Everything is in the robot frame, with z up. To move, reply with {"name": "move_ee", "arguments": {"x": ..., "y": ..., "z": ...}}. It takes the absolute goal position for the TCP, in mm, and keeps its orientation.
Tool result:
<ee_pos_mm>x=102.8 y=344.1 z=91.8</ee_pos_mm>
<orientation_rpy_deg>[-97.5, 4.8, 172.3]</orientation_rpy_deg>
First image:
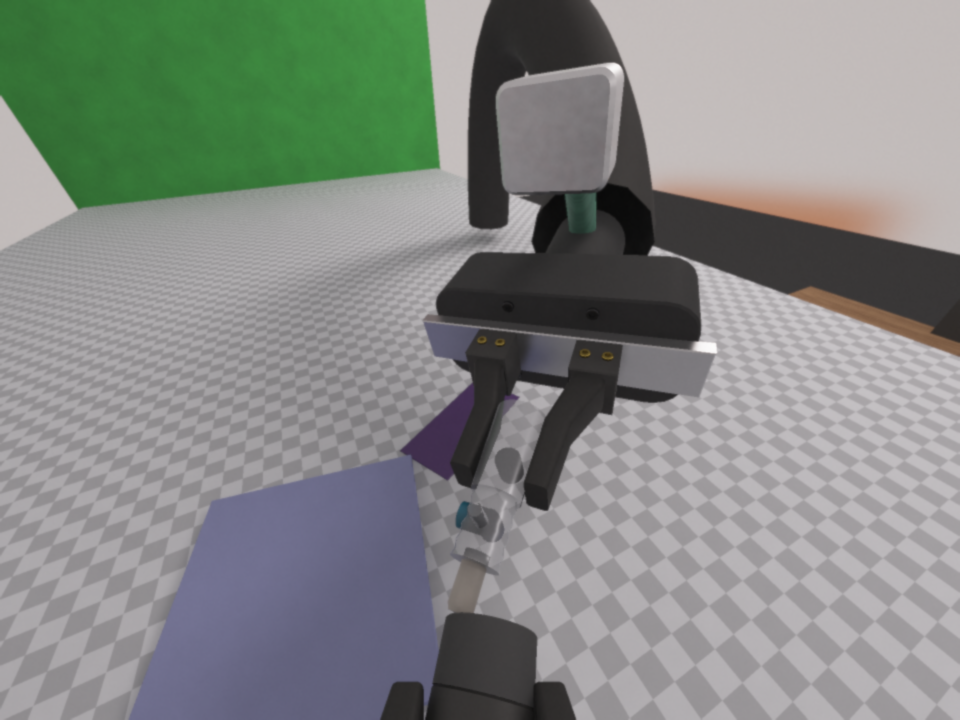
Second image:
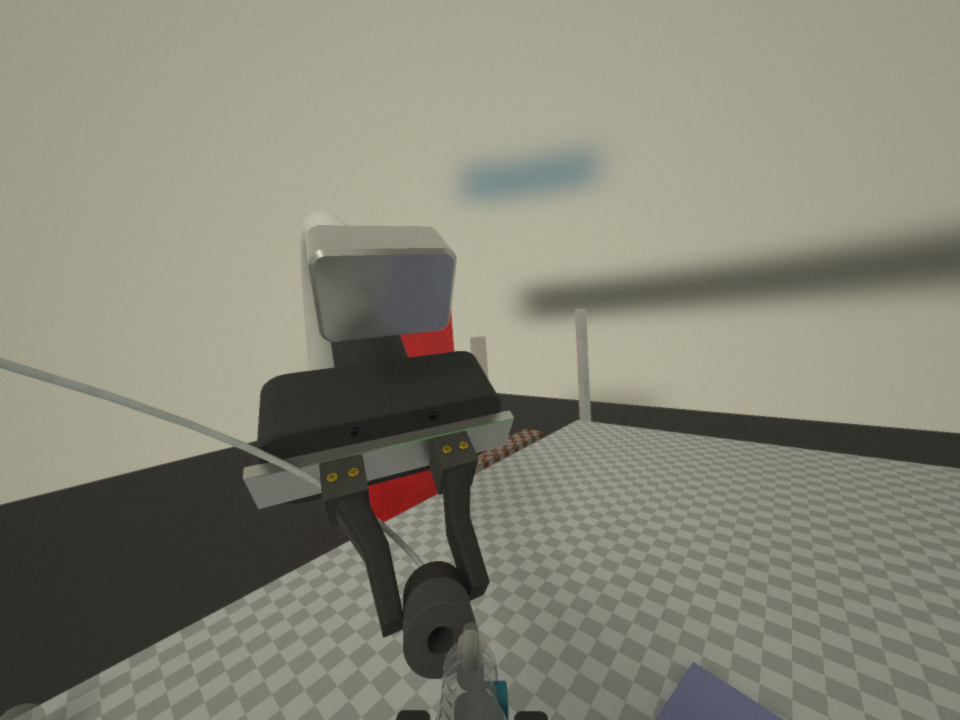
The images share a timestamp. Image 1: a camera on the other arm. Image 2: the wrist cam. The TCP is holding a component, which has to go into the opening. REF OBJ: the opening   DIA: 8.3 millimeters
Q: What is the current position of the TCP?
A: x=102.8 y=344.1 z=91.8
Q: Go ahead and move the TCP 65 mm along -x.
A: {"name": "move_ee", "arguments": {"x": 37.8, "y": 344.1, "z": 91.8}}
